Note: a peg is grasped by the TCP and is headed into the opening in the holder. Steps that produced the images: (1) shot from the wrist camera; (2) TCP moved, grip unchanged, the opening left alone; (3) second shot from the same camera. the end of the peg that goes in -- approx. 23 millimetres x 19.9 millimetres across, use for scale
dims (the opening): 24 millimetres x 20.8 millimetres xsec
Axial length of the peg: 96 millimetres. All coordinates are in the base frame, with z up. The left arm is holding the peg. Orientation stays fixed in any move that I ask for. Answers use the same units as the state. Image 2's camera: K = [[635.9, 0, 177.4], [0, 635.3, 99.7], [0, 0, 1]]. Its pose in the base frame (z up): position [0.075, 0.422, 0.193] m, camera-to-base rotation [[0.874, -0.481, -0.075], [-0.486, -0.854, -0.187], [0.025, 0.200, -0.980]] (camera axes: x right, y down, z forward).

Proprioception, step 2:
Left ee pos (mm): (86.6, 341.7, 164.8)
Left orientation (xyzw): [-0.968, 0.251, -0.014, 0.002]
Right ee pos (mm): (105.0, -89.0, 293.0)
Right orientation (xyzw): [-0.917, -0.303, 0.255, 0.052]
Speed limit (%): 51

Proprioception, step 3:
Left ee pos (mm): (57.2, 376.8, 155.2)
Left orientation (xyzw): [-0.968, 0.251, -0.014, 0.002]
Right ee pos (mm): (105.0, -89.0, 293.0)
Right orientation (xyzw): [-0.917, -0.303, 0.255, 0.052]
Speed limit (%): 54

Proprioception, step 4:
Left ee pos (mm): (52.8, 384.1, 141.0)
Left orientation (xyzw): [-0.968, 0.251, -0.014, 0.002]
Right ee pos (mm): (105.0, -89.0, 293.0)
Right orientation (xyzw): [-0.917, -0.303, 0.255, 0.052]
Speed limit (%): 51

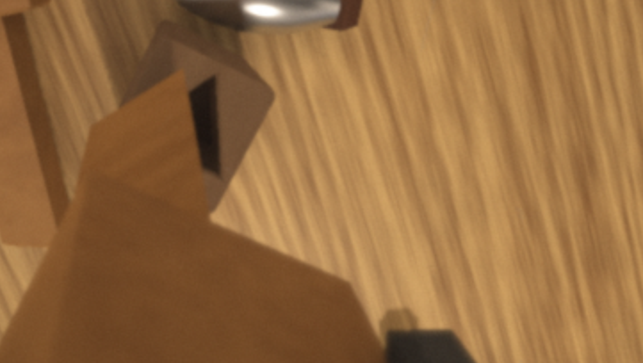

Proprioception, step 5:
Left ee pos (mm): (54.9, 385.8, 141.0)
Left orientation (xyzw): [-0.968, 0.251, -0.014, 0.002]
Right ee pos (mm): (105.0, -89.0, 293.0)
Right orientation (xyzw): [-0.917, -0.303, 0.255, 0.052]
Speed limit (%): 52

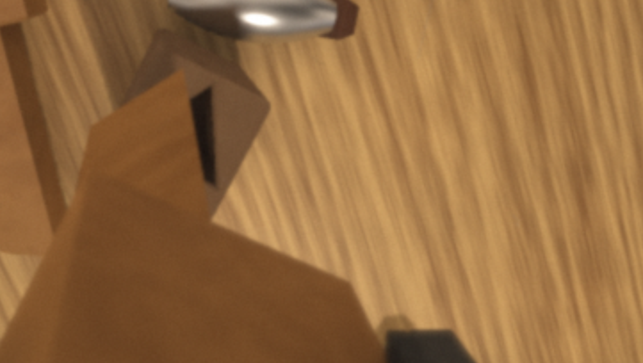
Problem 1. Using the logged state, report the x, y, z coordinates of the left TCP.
(54.9, 385.8, 141.0)
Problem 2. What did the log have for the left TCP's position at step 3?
(57.2, 376.8, 155.2)
